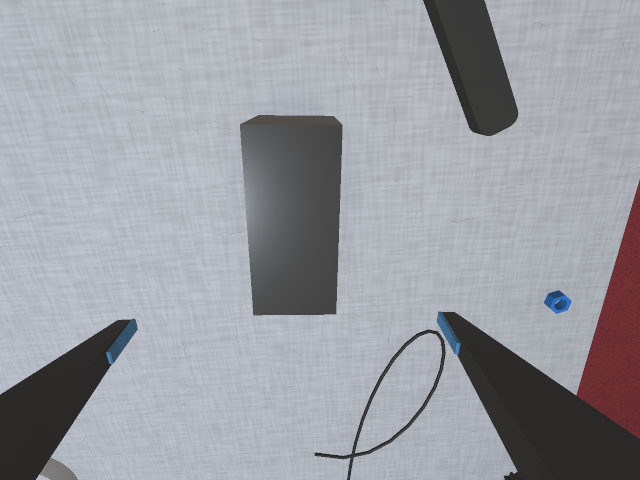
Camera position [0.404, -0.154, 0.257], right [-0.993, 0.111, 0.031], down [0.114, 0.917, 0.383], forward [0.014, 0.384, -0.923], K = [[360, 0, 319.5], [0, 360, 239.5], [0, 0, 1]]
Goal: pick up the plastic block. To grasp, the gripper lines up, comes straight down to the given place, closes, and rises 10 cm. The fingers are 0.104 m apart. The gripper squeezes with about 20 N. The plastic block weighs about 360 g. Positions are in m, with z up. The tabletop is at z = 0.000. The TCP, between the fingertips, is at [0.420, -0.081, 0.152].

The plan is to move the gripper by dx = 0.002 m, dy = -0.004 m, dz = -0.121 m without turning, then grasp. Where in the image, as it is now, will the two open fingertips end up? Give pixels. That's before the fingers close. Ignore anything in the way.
[213, 207] and [373, 205]

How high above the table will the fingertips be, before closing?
0.032 m

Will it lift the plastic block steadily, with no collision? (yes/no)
yes
